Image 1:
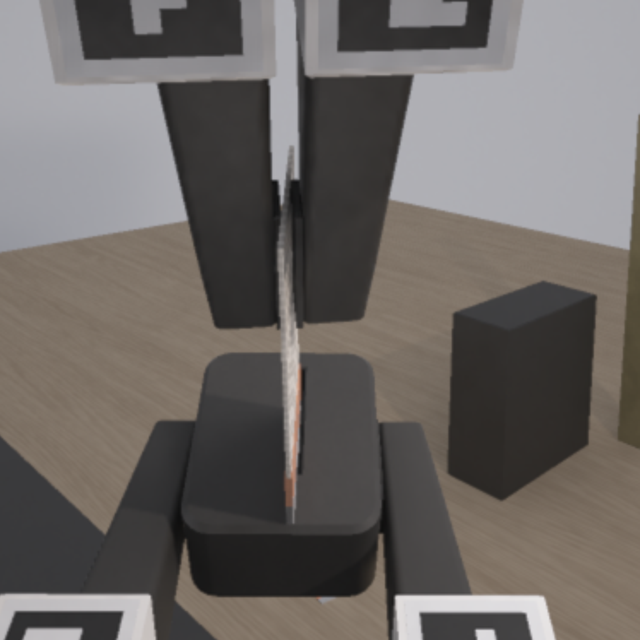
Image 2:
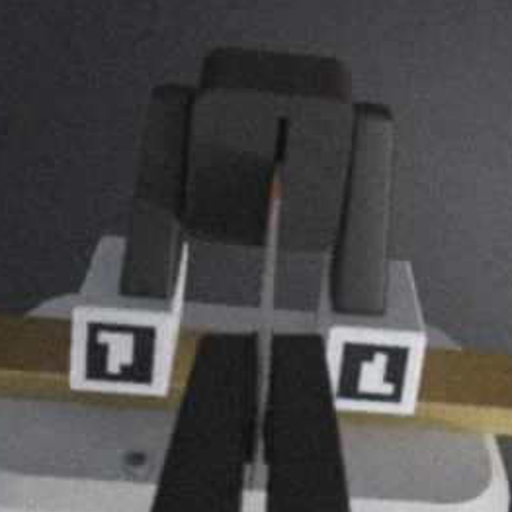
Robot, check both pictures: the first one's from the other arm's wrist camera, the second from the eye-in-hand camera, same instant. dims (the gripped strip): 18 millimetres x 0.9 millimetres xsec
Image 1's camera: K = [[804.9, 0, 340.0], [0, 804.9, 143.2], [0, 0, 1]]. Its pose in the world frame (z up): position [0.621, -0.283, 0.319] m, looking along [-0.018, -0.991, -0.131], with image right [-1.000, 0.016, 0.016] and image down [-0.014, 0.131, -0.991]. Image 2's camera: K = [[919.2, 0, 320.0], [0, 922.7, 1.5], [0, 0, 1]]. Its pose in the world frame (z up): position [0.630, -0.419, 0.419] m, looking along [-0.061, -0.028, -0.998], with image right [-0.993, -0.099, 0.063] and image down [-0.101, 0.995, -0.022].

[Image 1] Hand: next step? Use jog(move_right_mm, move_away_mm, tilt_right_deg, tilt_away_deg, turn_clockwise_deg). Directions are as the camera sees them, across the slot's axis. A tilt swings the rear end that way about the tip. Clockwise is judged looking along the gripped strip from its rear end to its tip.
jog(0.5, 8.0, 0, 1, -1)
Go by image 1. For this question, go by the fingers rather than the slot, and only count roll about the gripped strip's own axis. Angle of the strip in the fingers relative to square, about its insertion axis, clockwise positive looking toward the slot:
+7°
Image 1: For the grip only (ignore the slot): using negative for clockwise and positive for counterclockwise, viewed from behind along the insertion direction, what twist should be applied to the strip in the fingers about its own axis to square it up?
7°
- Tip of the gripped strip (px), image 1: (294, 462)
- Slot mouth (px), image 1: (297, 416)
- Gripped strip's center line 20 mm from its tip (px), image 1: (291, 365)
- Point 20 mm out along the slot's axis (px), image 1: (296, 319)
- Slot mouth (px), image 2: (278, 166)
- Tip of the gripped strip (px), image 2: (272, 206)
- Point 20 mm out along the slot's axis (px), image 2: (274, 242)
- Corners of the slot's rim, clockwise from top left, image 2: (278, 117), (288, 118), (277, 212), (267, 211)
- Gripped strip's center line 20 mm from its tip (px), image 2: (267, 288)
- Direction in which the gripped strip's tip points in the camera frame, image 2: [-0.01, -0.42, 0.91]
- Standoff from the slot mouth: 0.3 mm
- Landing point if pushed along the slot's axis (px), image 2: (272, 205)
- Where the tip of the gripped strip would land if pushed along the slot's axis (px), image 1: (294, 464)
